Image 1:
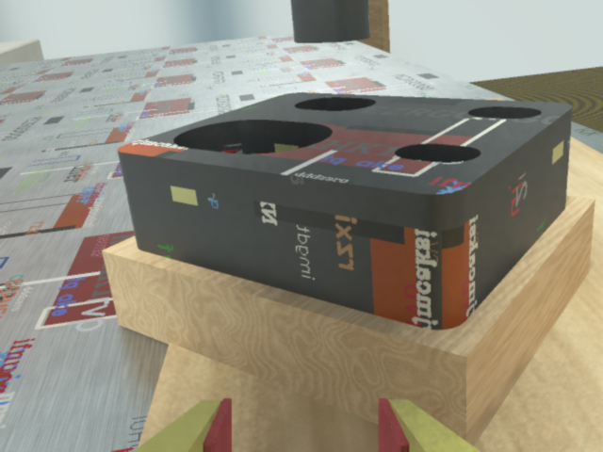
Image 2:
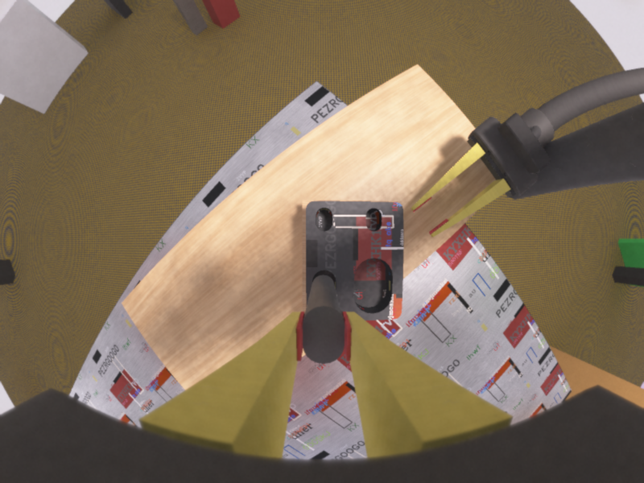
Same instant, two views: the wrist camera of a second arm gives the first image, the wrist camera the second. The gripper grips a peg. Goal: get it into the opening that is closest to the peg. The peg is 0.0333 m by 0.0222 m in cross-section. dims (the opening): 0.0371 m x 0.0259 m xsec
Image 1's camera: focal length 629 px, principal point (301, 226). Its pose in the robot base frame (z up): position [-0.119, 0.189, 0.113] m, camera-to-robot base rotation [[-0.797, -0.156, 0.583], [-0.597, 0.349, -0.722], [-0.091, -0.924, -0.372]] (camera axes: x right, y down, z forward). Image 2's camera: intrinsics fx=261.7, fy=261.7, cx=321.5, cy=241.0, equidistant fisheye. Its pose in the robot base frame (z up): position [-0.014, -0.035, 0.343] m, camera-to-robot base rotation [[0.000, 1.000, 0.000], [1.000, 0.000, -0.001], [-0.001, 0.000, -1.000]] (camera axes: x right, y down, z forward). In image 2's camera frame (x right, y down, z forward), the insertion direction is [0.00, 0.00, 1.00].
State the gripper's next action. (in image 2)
It's lined up and straight, so guide it straight in.
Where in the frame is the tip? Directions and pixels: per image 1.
(331, 39)
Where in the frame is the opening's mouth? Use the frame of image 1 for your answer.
(334, 103)
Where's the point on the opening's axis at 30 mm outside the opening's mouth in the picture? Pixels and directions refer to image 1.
(329, 31)
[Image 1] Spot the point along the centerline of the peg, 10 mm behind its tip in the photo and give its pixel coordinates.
(329, 14)
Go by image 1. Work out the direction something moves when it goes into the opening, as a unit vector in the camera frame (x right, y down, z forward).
[0.09, 0.92, 0.37]
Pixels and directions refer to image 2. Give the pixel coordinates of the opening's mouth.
(324, 286)
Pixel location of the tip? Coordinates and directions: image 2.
(323, 291)
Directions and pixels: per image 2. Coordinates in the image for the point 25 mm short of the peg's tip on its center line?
(323, 296)
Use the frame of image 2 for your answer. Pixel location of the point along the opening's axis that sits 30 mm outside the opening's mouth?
(324, 292)
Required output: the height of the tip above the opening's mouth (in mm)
27 mm
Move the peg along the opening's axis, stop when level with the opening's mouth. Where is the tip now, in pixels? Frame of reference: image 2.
(323, 286)
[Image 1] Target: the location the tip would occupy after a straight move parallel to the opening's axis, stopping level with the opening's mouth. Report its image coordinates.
(336, 103)
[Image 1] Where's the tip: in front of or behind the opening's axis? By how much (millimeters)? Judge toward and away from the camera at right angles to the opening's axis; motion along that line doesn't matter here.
Behind, 1 mm
